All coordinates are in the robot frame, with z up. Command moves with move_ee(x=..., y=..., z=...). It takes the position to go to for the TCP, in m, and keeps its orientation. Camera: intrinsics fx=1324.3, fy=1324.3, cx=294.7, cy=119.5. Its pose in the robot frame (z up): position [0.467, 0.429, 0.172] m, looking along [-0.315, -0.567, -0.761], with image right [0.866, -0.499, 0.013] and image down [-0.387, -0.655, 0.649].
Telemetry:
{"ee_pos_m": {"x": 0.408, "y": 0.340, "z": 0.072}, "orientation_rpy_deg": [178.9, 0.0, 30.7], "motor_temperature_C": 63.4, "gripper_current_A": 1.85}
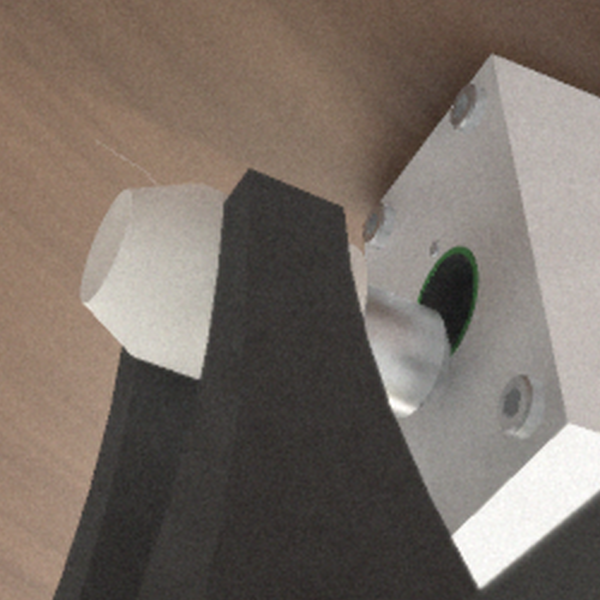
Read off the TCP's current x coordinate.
0.408 m

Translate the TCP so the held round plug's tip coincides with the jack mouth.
move_ee(x=0.411, y=0.339, z=0.063)

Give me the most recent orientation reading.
[178.9, 0.0, 30.7]
